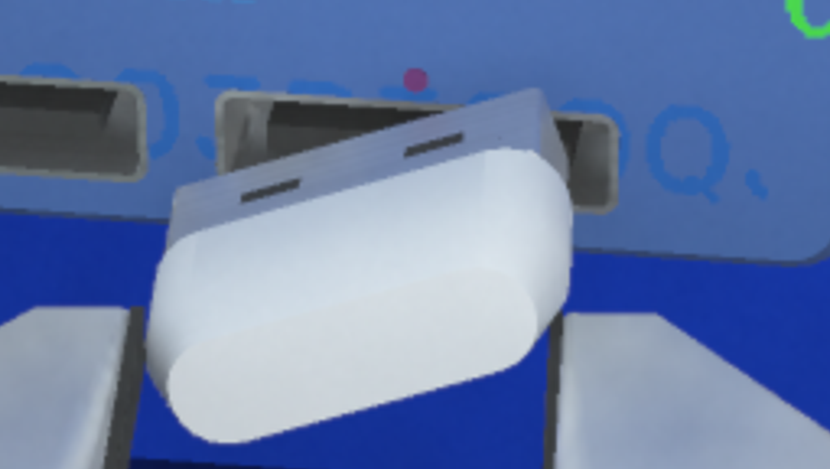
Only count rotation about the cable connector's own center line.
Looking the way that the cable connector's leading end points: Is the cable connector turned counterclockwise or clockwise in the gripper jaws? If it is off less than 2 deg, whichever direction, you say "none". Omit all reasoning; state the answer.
Counterclockwise
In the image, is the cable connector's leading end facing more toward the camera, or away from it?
Away
